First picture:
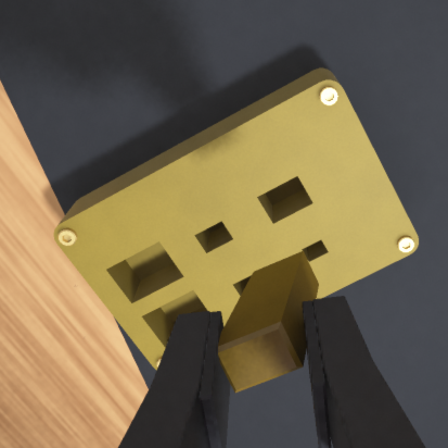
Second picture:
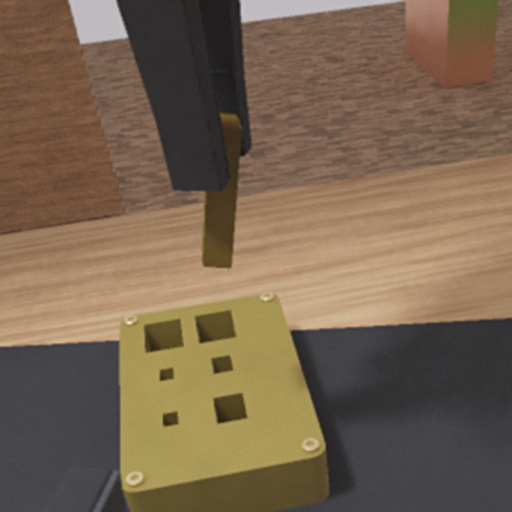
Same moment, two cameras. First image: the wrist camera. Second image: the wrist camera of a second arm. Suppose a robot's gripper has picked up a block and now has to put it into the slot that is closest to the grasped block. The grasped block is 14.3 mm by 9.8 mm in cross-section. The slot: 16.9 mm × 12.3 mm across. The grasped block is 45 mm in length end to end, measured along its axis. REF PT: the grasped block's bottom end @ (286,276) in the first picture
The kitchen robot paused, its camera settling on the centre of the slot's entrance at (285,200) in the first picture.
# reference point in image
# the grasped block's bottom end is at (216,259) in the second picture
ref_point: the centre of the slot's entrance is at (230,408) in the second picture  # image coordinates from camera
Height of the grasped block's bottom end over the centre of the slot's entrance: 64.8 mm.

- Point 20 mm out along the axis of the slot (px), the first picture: (287,222)
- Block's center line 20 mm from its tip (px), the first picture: (275,306)
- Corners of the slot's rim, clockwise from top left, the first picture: (257,197), (297,175), (313,203), (273,223)
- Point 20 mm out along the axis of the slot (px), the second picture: (221,367)
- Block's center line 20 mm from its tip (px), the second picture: (219,201)
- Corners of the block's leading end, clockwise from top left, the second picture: (203,251), (227,253), (229,268), (204,266)
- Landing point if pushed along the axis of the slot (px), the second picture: (243,405)
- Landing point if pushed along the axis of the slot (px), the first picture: (278,188)
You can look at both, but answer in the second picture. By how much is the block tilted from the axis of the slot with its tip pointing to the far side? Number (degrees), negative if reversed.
-4
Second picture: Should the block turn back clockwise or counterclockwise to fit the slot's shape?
counterclockwise
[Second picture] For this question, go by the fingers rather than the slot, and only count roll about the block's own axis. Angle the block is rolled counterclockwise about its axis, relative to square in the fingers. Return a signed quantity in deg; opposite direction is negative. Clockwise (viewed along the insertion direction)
19
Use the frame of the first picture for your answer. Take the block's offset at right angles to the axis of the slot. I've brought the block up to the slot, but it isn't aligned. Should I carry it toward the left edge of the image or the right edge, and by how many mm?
The right edge, 2 mm
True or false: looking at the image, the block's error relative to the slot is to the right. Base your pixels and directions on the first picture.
False
